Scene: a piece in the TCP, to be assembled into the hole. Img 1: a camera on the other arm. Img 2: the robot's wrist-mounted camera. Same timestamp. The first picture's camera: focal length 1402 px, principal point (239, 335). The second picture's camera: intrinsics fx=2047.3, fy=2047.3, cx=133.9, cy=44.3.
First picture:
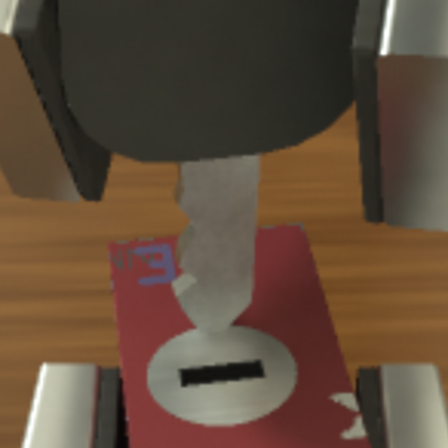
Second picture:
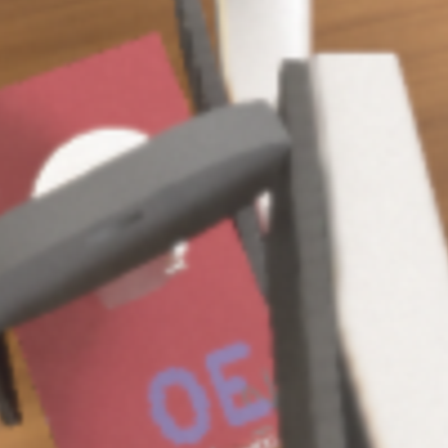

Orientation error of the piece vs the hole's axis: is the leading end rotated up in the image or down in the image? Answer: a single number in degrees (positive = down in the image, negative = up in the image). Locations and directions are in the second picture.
-1
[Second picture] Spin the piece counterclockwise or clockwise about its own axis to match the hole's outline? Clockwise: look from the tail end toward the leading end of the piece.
Clockwise
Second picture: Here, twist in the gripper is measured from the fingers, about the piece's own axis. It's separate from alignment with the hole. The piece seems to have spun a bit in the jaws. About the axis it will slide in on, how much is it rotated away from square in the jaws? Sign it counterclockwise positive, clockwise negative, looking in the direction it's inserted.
26°
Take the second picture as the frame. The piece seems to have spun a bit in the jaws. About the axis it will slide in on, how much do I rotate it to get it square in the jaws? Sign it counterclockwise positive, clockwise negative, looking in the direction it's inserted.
-26°
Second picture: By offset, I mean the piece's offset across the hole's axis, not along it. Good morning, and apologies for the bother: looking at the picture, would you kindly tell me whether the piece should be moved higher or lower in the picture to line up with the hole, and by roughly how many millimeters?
Higher, by 5.8 mm
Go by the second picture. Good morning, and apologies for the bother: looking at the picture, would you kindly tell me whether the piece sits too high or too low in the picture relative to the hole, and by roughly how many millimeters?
Too low, by 5.8 mm
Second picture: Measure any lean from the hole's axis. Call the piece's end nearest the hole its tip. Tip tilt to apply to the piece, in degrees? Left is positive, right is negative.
+3°
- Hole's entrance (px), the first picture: (221, 373)
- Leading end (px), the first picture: (209, 325)
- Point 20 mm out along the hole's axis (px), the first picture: (213, 182)
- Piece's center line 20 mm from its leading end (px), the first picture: (216, 134)
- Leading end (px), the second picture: (144, 281)
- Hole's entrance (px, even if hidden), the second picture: (113, 209)
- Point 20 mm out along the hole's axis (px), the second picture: (107, 158)
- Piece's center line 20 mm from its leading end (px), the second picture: (125, 247)
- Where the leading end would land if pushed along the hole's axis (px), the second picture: (144, 281)
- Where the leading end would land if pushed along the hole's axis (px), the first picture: (210, 327)
